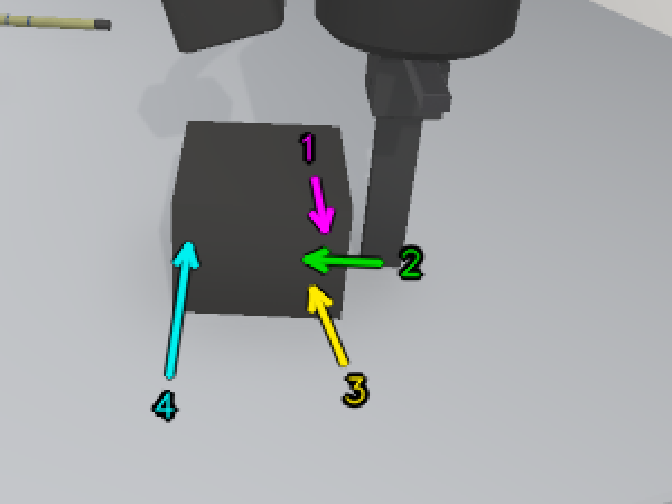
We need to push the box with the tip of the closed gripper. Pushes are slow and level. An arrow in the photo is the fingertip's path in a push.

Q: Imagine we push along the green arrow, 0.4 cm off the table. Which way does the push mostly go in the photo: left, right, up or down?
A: left

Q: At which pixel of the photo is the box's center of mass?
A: (260, 215)

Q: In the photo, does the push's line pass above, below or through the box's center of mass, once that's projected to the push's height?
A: Through it

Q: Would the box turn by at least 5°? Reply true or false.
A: false
